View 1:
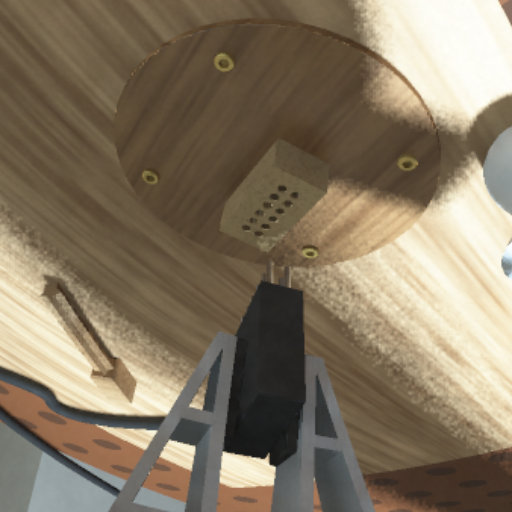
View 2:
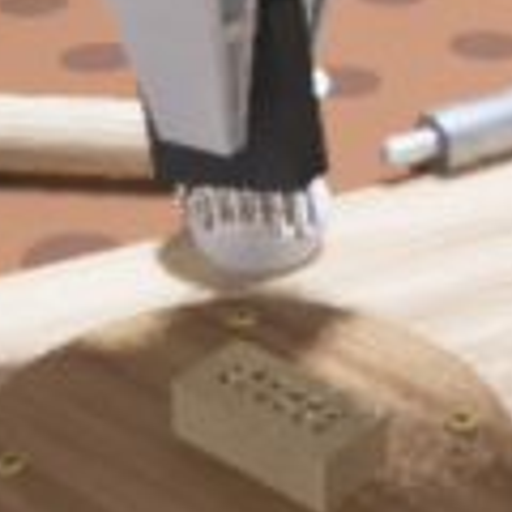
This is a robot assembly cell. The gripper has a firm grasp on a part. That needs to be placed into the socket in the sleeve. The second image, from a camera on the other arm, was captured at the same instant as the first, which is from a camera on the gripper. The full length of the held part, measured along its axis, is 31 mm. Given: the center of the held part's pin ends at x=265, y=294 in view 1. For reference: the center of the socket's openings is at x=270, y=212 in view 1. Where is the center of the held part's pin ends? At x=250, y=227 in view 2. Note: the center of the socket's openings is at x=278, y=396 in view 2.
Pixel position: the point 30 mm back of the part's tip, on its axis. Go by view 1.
x=261, y=424
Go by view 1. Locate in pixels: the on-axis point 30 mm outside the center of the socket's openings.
x=251, y=324
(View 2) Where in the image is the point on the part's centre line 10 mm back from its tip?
x=238, y=156
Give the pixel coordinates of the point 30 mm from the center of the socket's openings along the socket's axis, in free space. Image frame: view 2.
x=276, y=204
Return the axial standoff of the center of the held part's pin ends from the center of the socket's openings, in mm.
25.0 mm
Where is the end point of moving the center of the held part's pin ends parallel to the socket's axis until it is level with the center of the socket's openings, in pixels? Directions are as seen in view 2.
x=254, y=383
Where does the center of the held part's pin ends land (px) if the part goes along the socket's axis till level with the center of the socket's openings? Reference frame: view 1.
x=279, y=202
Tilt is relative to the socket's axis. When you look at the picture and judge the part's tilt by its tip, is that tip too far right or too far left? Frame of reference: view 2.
The tip is too far right.
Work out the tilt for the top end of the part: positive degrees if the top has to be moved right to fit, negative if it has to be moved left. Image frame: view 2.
+8°
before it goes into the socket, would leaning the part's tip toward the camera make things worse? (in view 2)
yes
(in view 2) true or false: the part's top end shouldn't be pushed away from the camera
true
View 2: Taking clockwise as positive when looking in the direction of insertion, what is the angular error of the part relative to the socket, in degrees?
-11°
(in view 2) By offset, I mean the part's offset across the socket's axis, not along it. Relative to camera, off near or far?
Far
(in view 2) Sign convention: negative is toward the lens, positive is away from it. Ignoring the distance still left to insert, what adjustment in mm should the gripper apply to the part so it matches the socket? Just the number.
-3.0
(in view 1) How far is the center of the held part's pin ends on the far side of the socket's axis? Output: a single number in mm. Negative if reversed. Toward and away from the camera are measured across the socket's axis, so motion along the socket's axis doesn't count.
-4.2
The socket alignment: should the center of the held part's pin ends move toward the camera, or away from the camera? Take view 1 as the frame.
away
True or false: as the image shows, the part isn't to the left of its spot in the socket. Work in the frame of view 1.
True
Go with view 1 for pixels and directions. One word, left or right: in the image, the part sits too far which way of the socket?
right
